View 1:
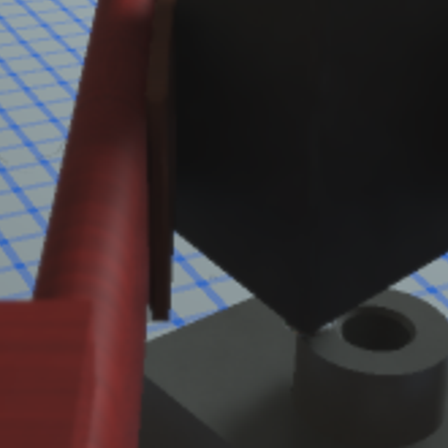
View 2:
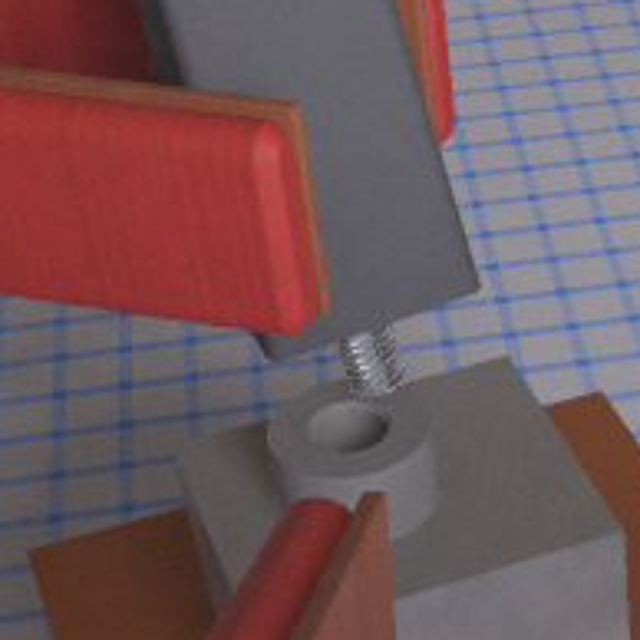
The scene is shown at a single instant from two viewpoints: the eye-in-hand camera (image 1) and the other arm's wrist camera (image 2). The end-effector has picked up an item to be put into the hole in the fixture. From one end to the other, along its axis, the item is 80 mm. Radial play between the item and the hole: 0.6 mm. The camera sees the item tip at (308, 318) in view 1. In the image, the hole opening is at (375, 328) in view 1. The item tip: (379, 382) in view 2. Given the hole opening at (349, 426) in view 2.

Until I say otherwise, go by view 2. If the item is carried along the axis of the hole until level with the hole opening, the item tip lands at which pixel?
(379, 386)
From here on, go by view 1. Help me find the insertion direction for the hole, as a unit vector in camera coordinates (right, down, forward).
[-0.04, 0.92, 0.39]
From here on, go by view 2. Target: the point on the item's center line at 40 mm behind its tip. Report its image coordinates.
(263, 2)
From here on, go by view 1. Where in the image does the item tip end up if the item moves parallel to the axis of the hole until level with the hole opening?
(308, 322)
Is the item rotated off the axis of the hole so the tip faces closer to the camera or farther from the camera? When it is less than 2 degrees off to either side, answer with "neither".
Farther
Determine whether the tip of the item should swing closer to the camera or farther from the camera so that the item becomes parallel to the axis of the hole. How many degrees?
Closer, 9 degrees
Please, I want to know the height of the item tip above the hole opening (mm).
1 mm
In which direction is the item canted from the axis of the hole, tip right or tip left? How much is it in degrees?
Right, 1 degree
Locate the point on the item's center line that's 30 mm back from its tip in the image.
(320, 74)
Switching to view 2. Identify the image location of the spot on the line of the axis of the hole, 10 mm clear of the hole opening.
(334, 344)
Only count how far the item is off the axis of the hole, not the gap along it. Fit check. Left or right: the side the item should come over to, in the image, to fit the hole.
Left
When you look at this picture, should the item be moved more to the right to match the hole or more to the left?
left
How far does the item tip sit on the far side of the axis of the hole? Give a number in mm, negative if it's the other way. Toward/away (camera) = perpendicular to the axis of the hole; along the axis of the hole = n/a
6
